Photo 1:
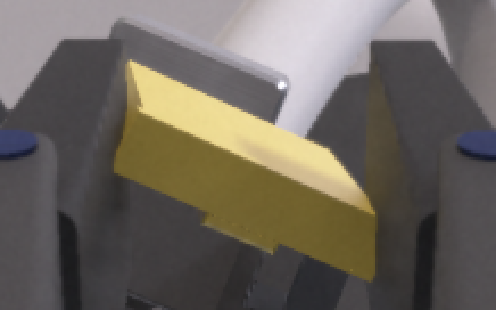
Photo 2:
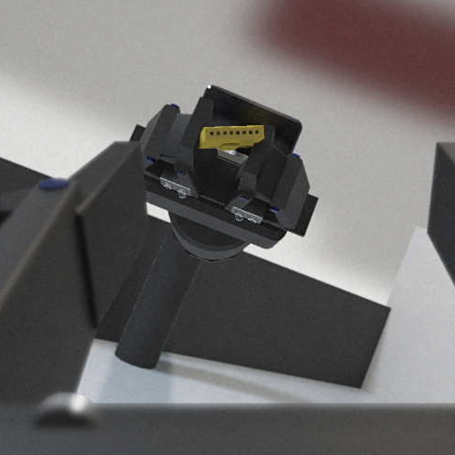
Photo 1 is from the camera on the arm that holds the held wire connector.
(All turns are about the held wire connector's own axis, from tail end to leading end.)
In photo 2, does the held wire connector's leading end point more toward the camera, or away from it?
Toward

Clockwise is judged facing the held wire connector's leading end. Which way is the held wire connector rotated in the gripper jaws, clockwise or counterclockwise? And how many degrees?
Counterclockwise, 26°
